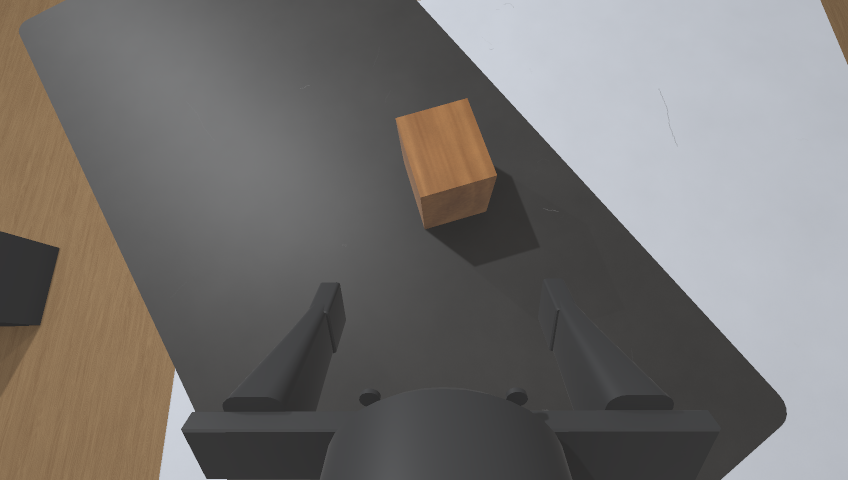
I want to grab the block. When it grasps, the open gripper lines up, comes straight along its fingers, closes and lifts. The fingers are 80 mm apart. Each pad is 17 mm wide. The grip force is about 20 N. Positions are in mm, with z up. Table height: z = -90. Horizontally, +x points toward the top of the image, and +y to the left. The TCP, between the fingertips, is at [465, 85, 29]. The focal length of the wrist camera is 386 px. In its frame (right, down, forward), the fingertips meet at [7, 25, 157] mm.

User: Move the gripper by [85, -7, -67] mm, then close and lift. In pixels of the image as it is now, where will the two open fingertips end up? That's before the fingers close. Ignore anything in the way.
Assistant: [388, 182] and [514, 179]

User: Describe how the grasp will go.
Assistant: It's held firmly, and lifts cleanly.

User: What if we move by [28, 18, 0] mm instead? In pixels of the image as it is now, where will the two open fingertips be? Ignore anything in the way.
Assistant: [307, 237] and [492, 233]

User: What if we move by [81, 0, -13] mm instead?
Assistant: [359, 143] and [519, 138]
